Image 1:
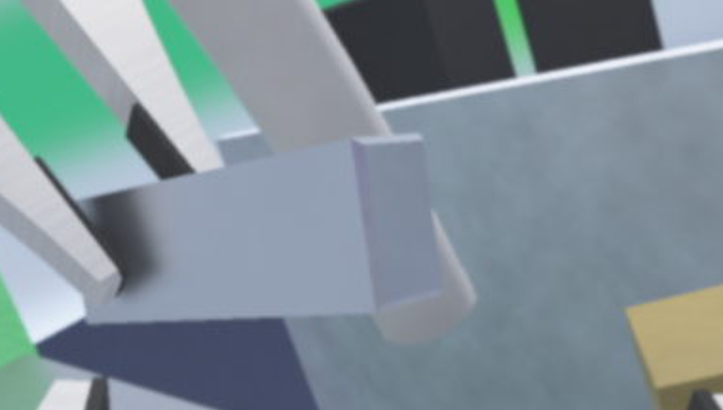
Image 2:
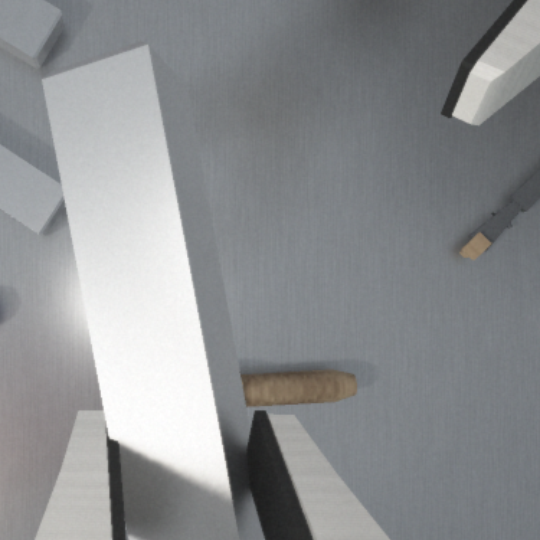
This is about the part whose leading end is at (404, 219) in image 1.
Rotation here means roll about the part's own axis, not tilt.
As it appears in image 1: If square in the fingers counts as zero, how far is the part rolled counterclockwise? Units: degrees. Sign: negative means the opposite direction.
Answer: -22
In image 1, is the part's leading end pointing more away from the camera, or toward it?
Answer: Toward
